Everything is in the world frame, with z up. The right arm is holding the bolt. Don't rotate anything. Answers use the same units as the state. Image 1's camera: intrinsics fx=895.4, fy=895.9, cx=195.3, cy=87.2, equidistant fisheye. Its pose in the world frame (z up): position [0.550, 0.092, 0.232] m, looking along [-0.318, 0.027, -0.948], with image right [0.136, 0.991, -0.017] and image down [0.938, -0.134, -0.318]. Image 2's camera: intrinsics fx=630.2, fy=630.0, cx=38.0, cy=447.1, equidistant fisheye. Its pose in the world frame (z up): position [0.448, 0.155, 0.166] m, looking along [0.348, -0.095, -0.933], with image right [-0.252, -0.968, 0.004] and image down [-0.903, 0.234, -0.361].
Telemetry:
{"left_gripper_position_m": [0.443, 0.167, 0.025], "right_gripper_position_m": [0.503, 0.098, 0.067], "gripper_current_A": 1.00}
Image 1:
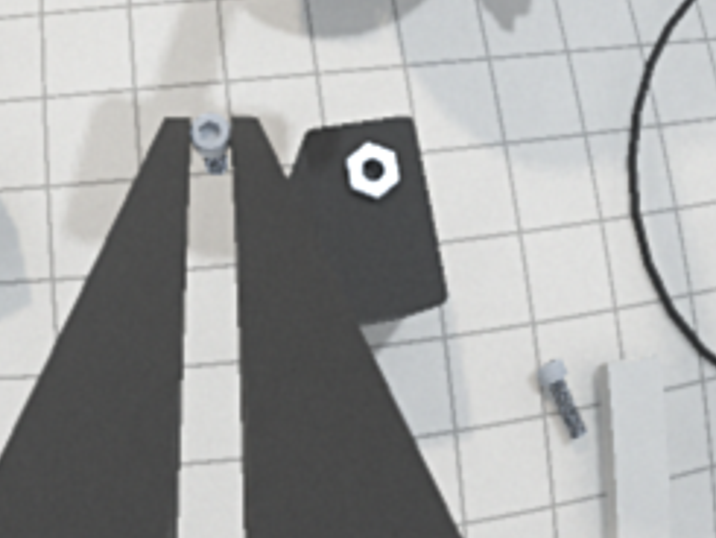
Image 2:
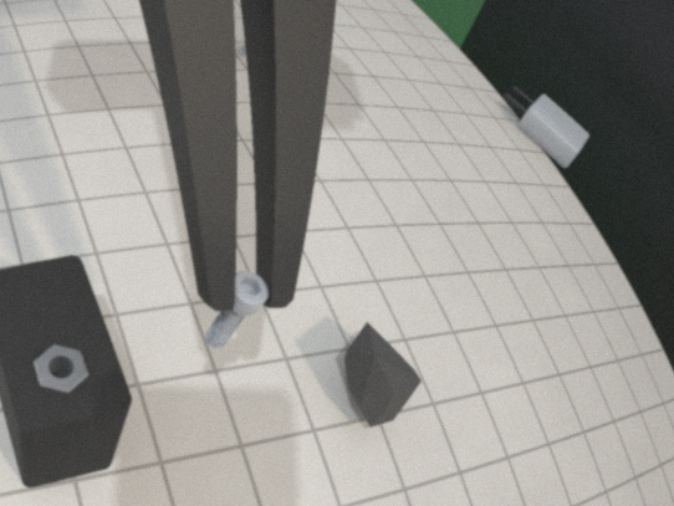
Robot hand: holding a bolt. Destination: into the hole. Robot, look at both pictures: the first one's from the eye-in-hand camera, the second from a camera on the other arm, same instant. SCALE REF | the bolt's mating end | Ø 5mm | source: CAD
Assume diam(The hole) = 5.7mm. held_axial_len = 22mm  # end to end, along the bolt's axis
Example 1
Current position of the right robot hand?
[0.503, 0.098, 0.067]

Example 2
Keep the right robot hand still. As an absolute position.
[0.503, 0.098, 0.067]
